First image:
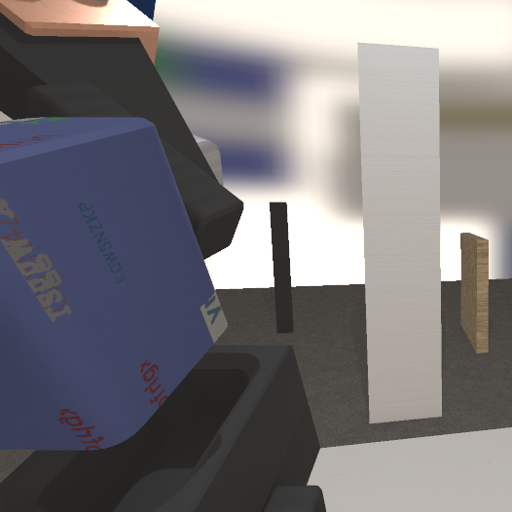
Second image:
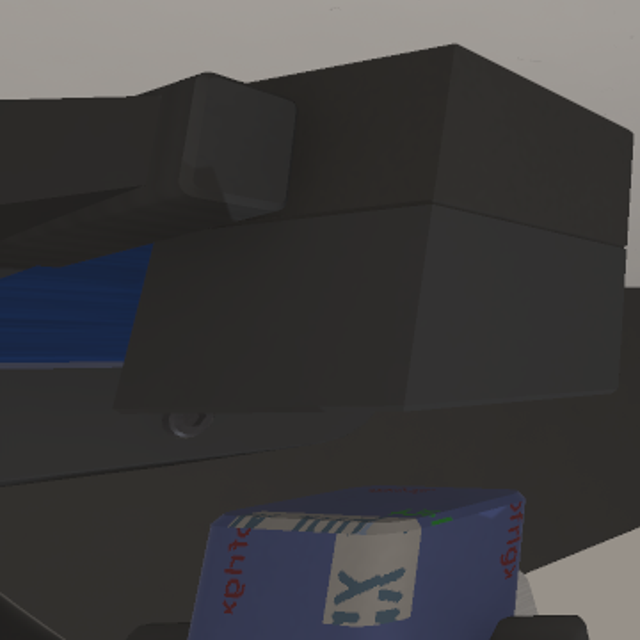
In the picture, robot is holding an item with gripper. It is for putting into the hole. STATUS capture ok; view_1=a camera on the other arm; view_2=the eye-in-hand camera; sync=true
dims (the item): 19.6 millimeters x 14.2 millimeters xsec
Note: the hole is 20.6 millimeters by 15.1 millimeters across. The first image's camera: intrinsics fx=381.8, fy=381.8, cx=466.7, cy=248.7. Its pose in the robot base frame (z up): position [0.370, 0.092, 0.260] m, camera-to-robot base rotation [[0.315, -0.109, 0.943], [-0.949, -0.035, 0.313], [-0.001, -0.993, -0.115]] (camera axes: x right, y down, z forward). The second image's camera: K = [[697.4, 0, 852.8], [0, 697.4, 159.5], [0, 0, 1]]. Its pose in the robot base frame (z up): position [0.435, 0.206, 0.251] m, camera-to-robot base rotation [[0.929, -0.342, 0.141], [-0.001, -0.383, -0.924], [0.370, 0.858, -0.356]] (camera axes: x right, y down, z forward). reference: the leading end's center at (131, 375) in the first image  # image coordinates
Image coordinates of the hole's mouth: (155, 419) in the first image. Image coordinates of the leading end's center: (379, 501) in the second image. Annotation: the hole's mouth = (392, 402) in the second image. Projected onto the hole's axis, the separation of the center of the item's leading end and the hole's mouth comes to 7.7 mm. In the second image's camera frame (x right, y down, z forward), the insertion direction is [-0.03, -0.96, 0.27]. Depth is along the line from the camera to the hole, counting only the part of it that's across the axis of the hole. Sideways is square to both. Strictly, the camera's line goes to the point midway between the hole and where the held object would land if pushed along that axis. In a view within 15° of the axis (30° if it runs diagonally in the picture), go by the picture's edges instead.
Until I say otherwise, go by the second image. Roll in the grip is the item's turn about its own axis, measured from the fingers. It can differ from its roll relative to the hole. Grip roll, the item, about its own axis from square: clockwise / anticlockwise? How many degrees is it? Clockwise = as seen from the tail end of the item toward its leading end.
17 degrees anticlockwise
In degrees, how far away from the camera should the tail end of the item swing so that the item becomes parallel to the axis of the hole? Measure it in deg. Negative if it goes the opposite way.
0
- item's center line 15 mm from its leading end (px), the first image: (69, 263)
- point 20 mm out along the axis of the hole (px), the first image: (80, 286)
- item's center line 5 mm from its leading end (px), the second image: (369, 570)
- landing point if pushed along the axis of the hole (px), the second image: (393, 402)
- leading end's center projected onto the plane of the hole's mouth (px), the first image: (156, 419)
